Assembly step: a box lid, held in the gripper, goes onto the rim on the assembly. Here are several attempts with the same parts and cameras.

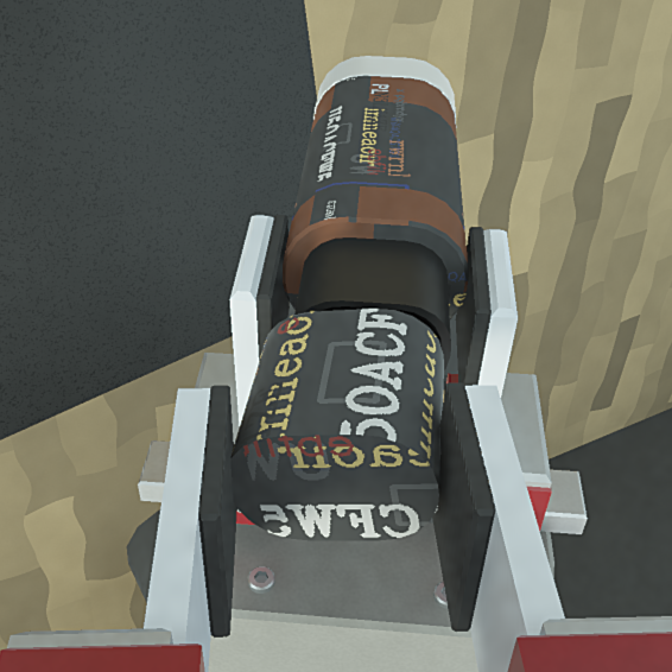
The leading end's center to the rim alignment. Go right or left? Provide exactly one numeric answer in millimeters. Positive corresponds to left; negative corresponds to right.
-2.4

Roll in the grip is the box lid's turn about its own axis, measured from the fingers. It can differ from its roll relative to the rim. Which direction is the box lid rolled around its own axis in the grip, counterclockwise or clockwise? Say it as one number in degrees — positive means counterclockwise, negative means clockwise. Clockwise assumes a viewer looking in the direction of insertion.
+10

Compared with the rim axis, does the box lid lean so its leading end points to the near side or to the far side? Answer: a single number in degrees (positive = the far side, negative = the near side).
0

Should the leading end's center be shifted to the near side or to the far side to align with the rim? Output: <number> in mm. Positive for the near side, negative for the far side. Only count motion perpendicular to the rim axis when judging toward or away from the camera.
+0.4

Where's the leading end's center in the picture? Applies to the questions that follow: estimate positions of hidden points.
(352,361)

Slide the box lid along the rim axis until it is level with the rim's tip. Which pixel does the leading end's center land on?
(353,348)

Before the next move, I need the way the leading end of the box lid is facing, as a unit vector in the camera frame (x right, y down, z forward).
[0.13, -0.61, 0.78]

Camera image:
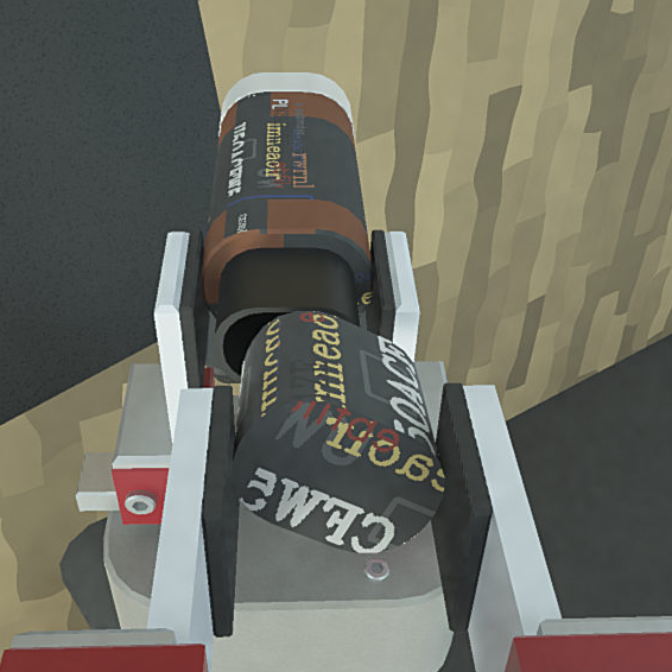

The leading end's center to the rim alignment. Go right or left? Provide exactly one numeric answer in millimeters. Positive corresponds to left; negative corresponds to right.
+6.4

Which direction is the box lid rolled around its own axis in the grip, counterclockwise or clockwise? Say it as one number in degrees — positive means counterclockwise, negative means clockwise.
-27

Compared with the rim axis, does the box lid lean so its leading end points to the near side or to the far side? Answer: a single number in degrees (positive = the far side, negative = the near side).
+12

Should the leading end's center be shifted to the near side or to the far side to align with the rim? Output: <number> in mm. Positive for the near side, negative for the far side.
-3.3

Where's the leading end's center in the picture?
(331,379)

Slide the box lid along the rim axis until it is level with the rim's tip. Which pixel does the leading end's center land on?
(328,330)

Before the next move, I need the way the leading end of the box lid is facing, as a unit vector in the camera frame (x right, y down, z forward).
[-0.03, -0.44, 0.90]

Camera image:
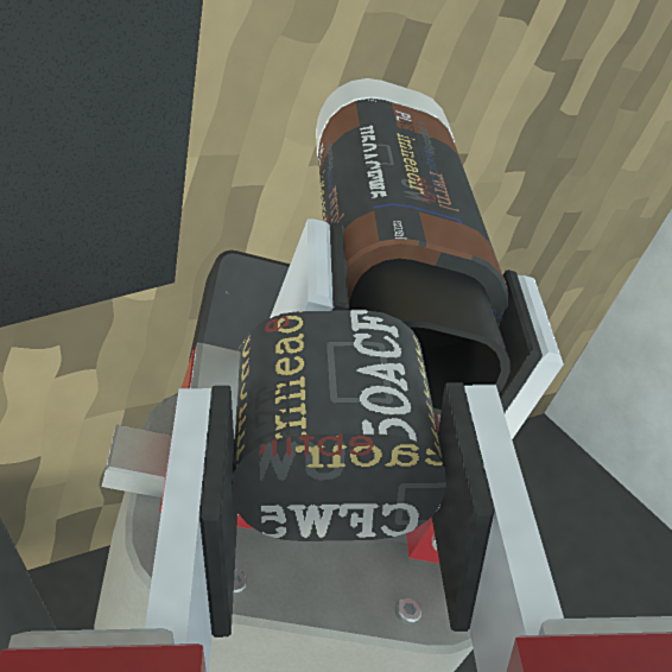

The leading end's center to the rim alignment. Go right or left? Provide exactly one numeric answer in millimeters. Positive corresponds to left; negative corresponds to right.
-14.9

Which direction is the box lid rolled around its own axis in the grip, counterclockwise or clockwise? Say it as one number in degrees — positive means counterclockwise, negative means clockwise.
0

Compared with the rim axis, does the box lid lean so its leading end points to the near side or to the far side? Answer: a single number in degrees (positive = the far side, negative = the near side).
0

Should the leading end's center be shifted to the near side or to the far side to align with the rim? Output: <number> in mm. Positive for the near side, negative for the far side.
-7.3

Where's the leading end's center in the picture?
(330,362)

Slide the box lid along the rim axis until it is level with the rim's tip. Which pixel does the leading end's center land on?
(329,347)

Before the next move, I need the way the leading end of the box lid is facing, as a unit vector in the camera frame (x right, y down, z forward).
[-0.04, -0.60, 0.80]

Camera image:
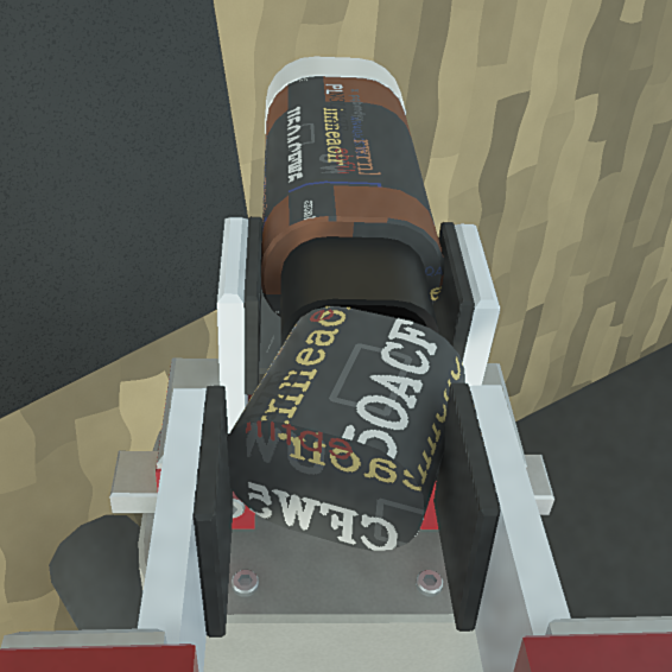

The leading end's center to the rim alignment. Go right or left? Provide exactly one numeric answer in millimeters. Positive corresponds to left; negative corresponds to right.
+1.9

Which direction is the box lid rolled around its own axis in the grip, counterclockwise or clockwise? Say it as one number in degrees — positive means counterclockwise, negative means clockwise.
0

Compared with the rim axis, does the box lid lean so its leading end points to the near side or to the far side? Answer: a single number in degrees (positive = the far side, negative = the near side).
+3

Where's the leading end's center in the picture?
(375,366)

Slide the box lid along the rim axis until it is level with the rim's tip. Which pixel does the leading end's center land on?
(372,343)

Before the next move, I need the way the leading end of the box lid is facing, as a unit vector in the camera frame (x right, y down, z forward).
[0.32, -0.57, 0.76]

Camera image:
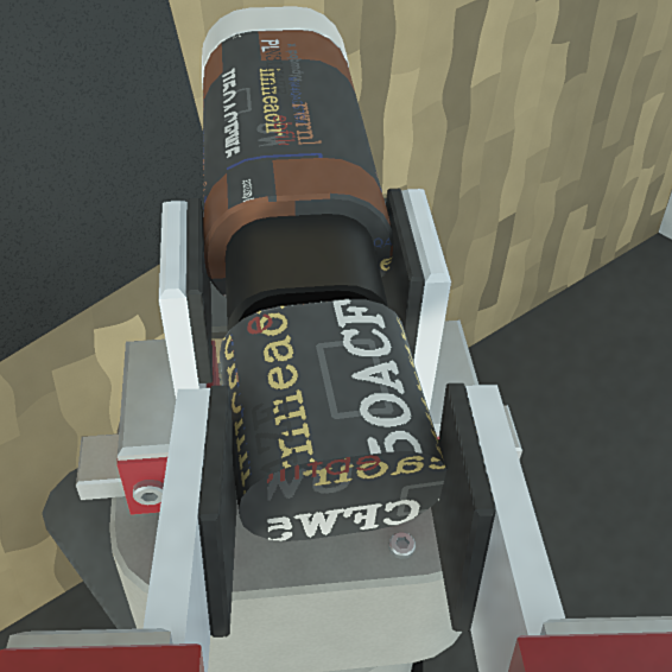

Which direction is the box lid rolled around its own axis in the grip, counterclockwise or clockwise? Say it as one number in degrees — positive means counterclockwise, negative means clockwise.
-1

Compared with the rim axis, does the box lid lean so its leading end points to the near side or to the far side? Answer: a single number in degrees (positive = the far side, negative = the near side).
-6

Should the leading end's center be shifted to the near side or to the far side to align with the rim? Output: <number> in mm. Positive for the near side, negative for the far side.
-0.1

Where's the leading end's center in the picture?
(311,346)

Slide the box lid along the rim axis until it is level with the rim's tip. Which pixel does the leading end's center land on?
(309,329)

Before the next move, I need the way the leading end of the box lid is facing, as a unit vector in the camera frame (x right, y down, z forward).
[-0.18, -0.74, 0.64]

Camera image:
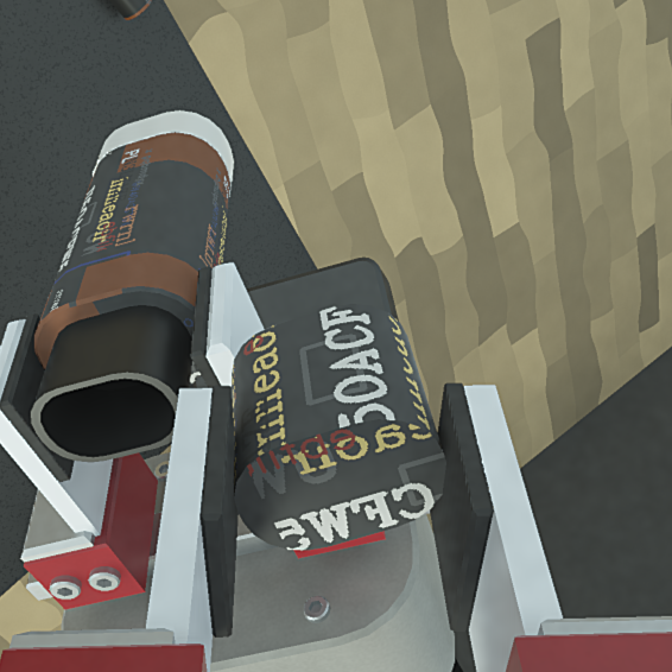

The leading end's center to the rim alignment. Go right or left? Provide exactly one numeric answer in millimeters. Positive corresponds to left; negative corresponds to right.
+30.8

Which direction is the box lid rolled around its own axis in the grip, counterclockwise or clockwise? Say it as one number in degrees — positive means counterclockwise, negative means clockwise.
+18

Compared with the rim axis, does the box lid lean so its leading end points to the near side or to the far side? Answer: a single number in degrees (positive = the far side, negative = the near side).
+3

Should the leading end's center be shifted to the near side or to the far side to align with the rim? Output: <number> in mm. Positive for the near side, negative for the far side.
-16.4

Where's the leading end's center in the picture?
(322,366)

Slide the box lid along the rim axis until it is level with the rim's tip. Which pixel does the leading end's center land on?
(321,355)

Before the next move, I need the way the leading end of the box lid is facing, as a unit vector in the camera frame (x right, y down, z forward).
[-0.10, -0.57, 0.82]
